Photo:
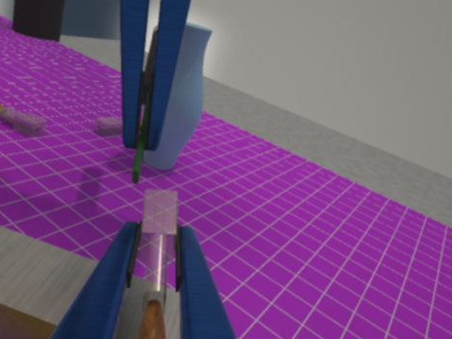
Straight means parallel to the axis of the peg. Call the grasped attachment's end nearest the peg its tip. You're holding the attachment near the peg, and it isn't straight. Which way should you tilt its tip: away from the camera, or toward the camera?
away
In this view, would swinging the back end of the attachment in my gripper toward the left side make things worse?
No
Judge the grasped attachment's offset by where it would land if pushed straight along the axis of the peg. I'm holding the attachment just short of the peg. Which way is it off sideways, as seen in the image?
Right.
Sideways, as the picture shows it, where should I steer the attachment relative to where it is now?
Further left
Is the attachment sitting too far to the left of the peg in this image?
No
